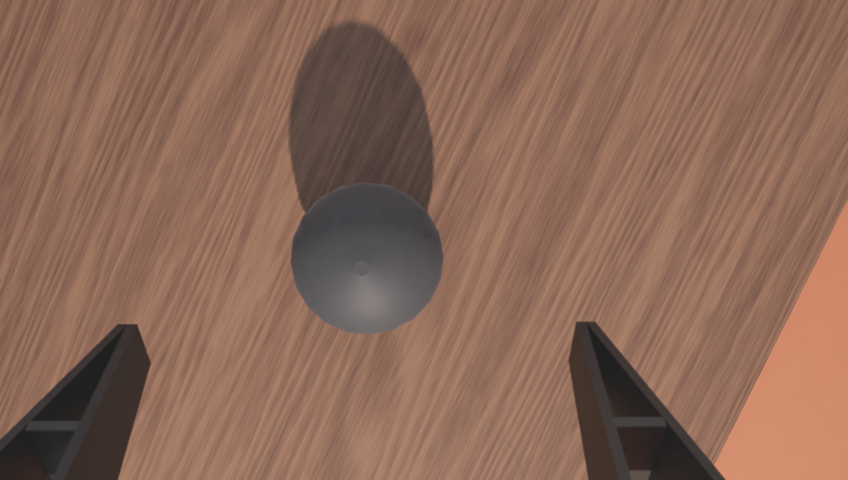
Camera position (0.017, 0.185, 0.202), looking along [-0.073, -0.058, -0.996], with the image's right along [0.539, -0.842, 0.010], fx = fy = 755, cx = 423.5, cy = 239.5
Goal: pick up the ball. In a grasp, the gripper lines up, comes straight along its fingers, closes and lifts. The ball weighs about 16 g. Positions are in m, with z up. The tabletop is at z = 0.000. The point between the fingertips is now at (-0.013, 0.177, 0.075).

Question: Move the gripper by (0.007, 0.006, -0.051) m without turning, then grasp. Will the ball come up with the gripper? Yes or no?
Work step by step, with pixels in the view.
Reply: Open fingertips: (216, 257) and (524, 256)
Their height above the table: 0.024 m
Way in: clear.
The fingers overlap it by 0.015 m from their tips.
Width at the pads: 0.035 m
Once gripped, the pads press on it about 15° from head-on.
Weight: about 16 g
Center of mass: (367, 258)
The pads can hold that.
Answer: Yes
